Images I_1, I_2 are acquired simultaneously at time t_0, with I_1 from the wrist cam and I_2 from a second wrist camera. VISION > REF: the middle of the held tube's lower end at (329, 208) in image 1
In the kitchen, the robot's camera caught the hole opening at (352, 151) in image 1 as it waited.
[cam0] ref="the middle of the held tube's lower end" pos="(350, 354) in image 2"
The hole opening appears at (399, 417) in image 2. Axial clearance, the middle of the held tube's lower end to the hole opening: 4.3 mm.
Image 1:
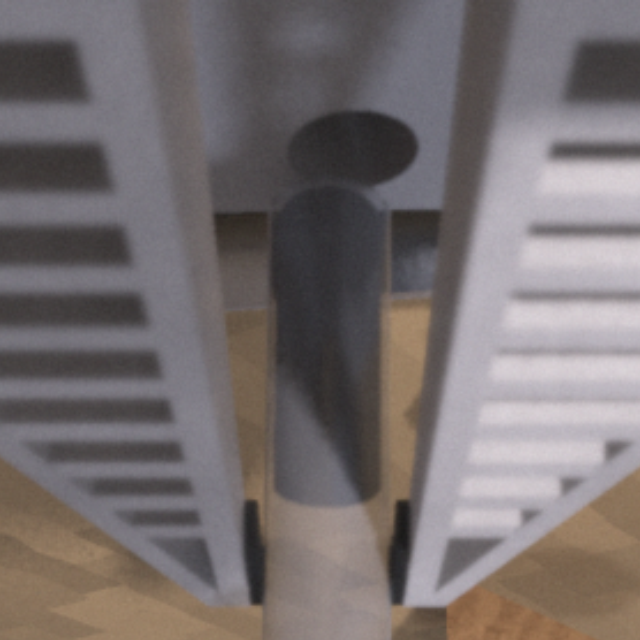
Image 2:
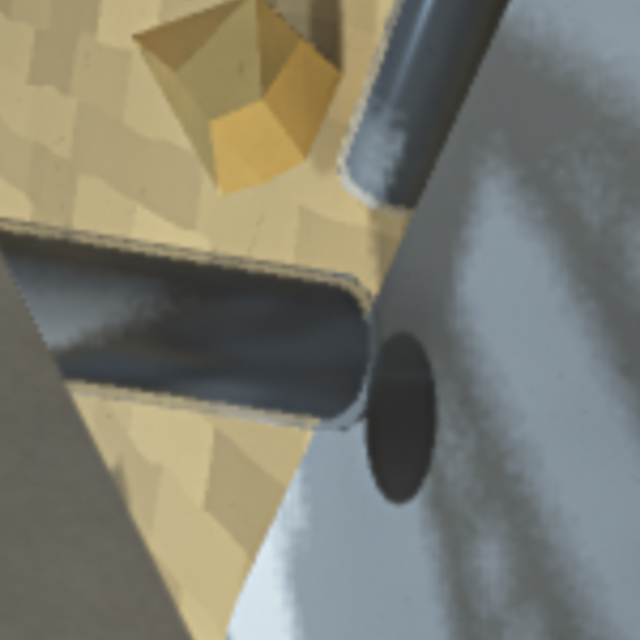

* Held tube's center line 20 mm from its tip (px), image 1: (328, 371)
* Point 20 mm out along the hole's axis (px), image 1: (360, 318)
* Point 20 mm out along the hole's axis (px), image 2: (178, 388)
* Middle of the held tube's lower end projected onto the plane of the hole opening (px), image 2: (396, 360)
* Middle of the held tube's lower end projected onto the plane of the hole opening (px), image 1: (328, 173)
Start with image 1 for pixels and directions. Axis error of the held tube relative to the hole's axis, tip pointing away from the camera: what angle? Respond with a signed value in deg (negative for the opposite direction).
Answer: 1
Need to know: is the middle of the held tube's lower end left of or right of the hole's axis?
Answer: Left
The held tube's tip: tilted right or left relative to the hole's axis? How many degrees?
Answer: 3° right
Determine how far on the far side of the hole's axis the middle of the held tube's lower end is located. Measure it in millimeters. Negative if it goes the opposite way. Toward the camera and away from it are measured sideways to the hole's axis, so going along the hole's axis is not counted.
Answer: 4
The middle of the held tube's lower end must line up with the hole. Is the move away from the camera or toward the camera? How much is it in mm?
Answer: 4 mm toward
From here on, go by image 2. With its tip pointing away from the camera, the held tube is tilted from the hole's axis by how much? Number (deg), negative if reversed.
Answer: 3
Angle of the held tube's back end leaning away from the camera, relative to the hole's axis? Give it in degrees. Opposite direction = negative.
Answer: -3
